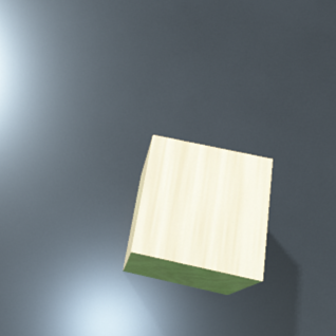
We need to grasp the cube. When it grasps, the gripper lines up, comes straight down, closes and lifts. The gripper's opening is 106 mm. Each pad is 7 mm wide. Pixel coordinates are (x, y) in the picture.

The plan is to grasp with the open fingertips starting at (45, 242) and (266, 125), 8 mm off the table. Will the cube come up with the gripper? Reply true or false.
false
